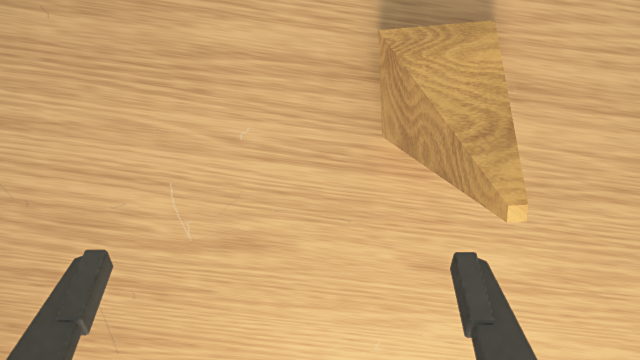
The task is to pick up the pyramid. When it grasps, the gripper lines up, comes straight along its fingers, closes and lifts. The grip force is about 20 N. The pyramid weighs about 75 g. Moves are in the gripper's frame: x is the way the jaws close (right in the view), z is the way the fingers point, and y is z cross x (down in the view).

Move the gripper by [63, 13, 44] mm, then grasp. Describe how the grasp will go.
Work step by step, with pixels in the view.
Open fingertips: [354, 180] and [615, 181]
Their height above the table: 94 mm
Way in: clear.
The fingers overlap it by 12 mm from their tips.
Width at the pads: 16 mm
Once gripped, the pads press on it about 10° from head-on.
Weight: about 75 g
Center of mass: [450, 105]
The pads can hold that.
Answer: It's held firmly, and lifts cleanly.
